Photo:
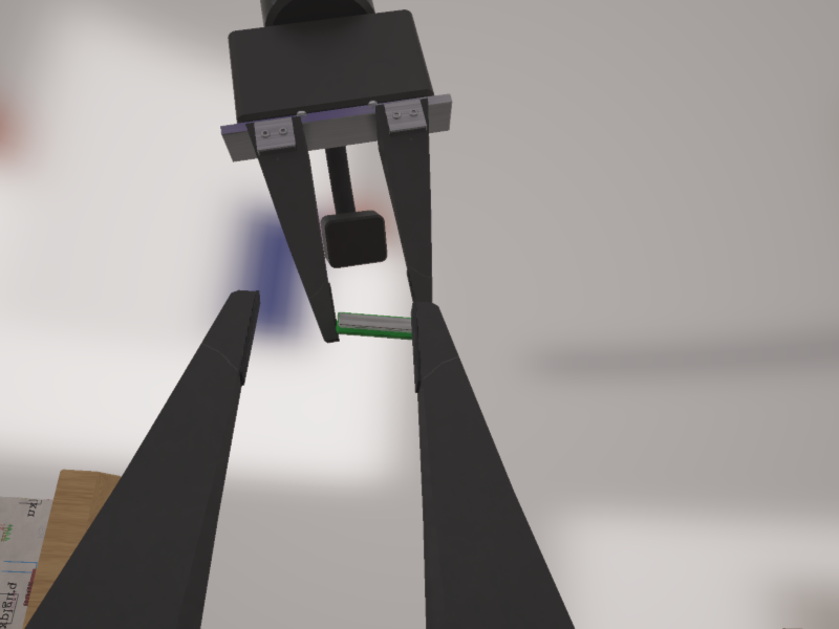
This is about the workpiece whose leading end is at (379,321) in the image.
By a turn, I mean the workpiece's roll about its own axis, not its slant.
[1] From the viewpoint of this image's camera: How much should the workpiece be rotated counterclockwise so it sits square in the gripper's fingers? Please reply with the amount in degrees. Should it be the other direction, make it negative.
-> 14.7
